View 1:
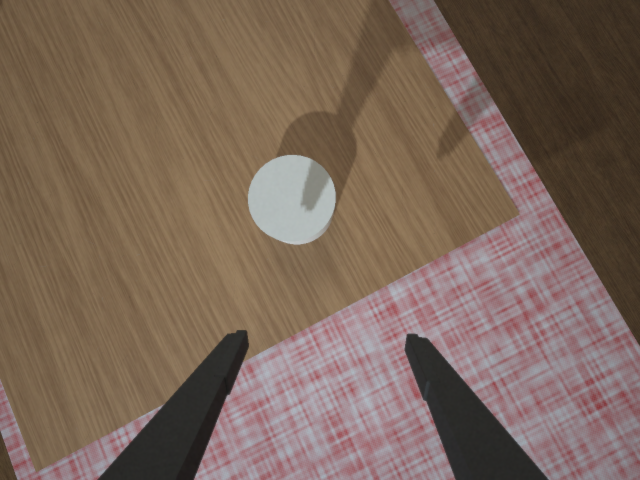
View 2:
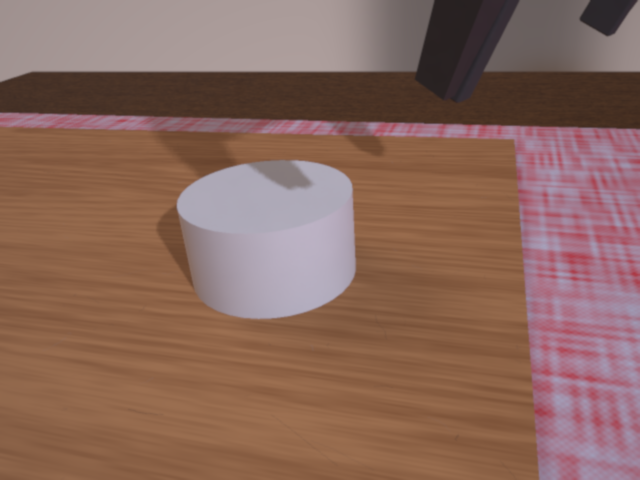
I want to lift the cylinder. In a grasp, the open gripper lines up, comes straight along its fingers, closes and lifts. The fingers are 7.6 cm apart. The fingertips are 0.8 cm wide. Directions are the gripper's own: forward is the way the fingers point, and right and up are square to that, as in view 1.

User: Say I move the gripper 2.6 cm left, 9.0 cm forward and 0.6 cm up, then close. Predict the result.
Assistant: The fingers miss it, and close on air.

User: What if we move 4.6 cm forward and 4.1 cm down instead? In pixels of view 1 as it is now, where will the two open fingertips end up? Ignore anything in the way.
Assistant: (273, 337) and (379, 339)

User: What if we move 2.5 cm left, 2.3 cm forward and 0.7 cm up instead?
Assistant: (215, 298) and (350, 300)
